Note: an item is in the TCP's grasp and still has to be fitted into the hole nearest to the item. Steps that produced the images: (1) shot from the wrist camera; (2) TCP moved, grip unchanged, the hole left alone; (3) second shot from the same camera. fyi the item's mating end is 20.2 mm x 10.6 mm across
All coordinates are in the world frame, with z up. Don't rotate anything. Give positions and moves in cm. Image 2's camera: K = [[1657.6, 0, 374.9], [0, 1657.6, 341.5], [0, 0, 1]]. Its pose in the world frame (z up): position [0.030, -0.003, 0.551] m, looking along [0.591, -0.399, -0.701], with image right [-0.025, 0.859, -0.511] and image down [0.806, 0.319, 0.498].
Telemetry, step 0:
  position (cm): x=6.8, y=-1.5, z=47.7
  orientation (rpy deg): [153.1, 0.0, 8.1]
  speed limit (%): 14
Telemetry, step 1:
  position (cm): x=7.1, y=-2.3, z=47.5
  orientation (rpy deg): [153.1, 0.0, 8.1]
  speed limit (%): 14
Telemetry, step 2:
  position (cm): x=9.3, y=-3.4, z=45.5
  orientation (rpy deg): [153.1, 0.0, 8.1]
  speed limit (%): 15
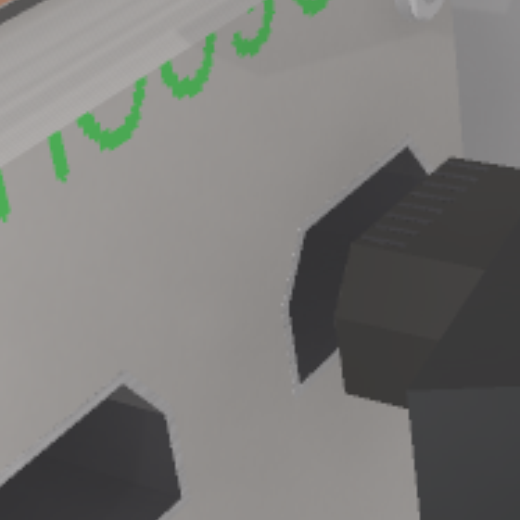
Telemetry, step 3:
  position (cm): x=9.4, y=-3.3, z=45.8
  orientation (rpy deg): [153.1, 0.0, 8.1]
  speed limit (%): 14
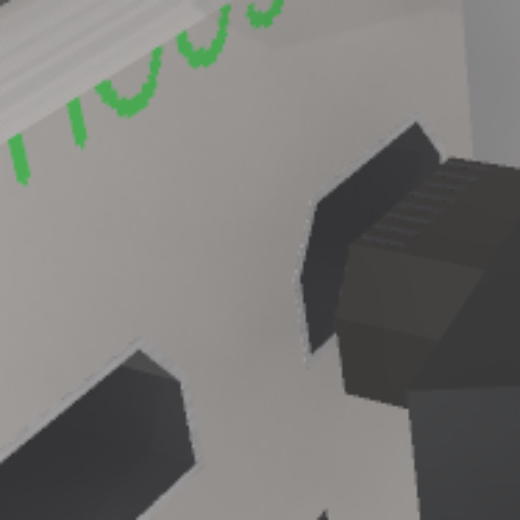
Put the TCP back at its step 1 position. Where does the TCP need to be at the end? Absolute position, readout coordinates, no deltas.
x=7.1, y=-2.3, z=47.5
